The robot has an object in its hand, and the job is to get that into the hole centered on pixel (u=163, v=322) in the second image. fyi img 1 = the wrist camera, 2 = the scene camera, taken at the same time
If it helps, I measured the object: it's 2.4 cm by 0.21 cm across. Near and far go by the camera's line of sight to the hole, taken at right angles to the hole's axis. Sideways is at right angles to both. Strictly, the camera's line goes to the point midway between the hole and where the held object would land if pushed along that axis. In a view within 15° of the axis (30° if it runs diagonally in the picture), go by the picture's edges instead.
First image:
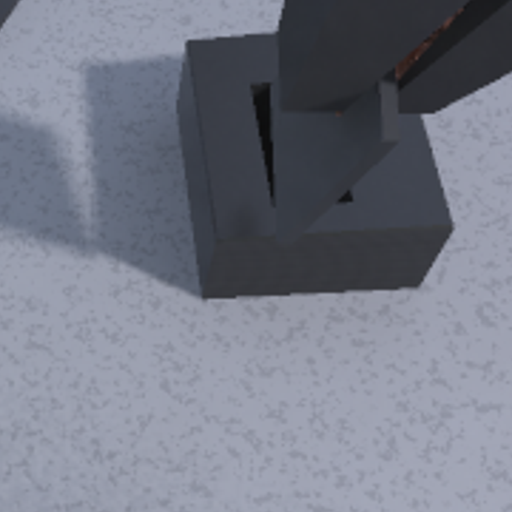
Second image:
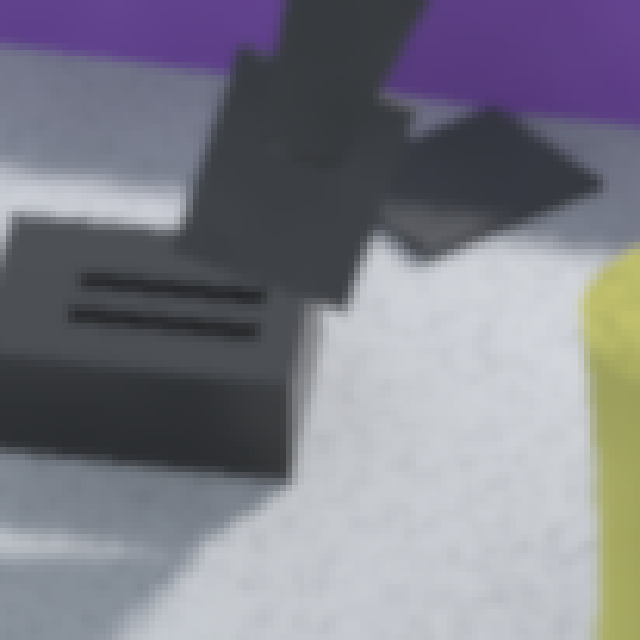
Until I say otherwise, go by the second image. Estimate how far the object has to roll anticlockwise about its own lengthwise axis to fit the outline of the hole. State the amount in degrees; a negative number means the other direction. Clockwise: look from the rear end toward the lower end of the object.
2
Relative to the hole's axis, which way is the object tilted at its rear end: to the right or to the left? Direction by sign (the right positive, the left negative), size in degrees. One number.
17
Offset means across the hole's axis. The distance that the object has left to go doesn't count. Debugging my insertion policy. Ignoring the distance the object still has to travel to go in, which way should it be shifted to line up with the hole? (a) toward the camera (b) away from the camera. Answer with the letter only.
b
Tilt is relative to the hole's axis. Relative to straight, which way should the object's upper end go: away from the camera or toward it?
Its upper end should go toward the camera.
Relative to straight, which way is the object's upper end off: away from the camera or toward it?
Its upper end is off away from the camera.
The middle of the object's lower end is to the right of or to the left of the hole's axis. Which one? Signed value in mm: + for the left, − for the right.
-12.7
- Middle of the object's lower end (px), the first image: (280, 164)
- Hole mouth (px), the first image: (272, 142)
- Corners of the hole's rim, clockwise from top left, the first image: (250, 84), (273, 82), (297, 205), (272, 207)
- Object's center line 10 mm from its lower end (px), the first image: (307, 131)
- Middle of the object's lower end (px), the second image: (258, 280)
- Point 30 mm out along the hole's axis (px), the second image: (157, 135)
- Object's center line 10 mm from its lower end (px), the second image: (280, 217)
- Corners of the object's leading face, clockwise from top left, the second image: (172, 245), (347, 308), (346, 315), (169, 252)
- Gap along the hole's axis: 10.5 mm
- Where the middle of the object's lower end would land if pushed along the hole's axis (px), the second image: (259, 345)
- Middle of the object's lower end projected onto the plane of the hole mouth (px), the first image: (266, 210)
